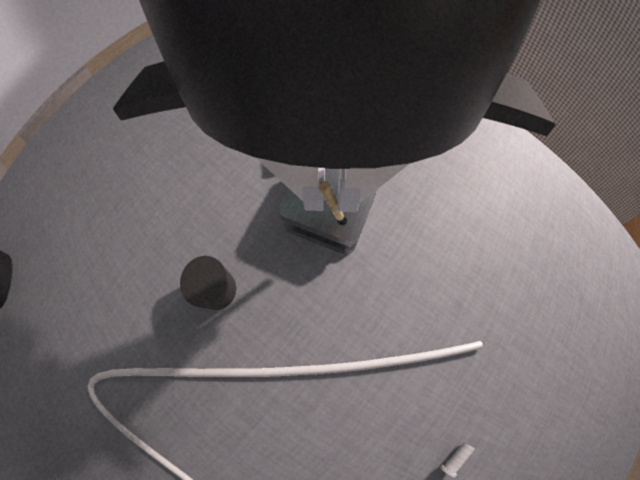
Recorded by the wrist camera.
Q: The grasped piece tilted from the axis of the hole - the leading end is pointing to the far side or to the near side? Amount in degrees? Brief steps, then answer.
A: Leading end at [339, 216]
50 mm back along its center line: [324, 186]
If it were straight, that would be at [347, 158]
The difference has a component of 27.8 px to the near side
At about 2.08 px/mm, that's 27.8 / 2.08 = 13.4 mm
Its top leans asin(13.4 / 50) = 16° that way, so its leading end points to the far side
Answer: 16 degrees to the far side
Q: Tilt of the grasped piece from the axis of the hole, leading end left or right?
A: right
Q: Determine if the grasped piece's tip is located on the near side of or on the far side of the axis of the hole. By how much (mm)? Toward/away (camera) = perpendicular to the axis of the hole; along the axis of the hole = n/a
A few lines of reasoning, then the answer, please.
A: Leading end at [339, 216], hole at [342, 220]
Gap along the axis ≈ 8.6 mm
Pushed straight in, it lands at [338, 223]
Its miss has a component of 3.0 px to the near side
Scale that way ≈ 1.53 px/mm
Offset = 3.0 / 1.53 = 2.0 mm
Answer: 2.0 mm to the near side
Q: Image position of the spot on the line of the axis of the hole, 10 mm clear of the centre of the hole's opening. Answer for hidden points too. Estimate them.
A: [343, 212]
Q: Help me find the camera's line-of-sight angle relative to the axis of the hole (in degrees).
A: 27
